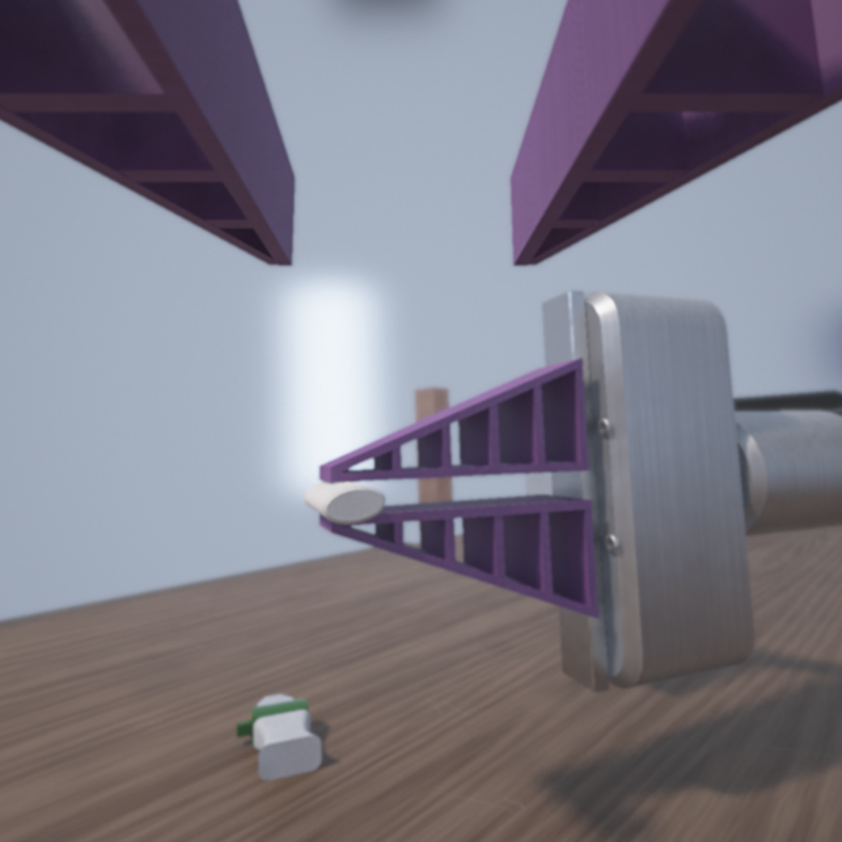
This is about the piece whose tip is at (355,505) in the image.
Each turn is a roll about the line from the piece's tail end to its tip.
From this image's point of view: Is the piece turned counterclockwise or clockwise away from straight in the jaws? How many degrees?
7.0 degrees counterclockwise
